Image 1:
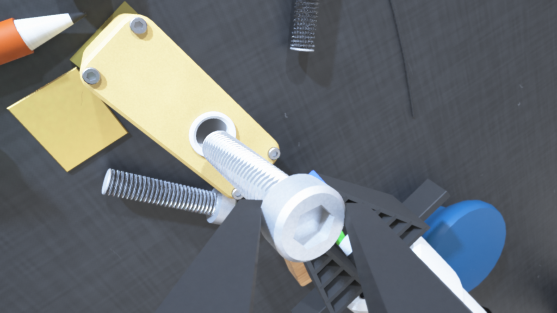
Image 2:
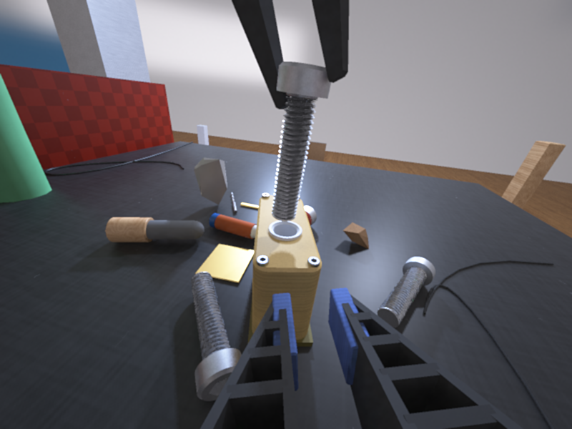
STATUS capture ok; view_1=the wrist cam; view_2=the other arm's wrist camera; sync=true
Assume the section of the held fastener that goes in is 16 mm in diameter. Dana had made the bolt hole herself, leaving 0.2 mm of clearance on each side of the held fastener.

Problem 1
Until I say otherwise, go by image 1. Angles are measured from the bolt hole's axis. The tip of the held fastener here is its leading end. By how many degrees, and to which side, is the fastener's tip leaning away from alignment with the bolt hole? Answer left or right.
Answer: 4 degrees, left
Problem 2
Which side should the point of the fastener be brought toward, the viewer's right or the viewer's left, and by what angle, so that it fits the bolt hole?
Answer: The viewer's right, 4°
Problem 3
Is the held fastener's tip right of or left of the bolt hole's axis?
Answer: left
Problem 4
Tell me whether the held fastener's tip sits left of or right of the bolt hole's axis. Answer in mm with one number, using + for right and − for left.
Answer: -1.0
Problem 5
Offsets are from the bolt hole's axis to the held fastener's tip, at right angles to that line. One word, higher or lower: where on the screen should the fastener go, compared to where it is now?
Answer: higher
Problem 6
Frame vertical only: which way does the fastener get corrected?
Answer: Toward the top
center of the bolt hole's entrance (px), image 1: [213, 135]
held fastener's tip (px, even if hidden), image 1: [218, 146]
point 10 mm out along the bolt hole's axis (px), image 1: [219, 141]
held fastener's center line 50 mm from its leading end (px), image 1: [267, 188]
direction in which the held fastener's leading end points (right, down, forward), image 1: [-0.47, -0.31, 0.82]
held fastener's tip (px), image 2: [283, 215]
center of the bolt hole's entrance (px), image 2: [285, 228]
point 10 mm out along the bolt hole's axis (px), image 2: [286, 215]
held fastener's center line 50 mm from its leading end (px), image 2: [296, 134]
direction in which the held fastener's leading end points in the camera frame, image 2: [-0.14, 0.85, 0.51]
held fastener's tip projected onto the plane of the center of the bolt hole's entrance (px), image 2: [282, 229]
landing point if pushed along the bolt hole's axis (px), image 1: [211, 140]
